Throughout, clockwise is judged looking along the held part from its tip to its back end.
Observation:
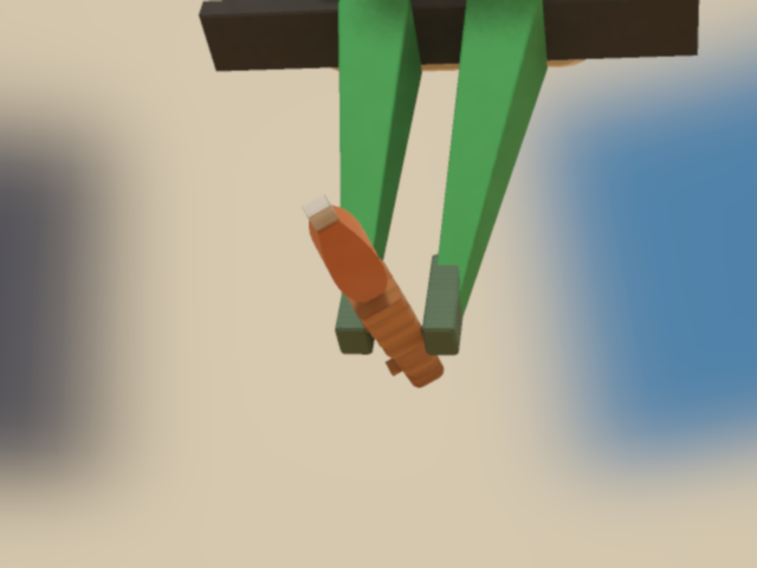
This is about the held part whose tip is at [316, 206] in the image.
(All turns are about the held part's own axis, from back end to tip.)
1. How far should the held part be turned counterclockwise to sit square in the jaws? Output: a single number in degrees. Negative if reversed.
-31
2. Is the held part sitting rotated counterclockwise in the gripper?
yes
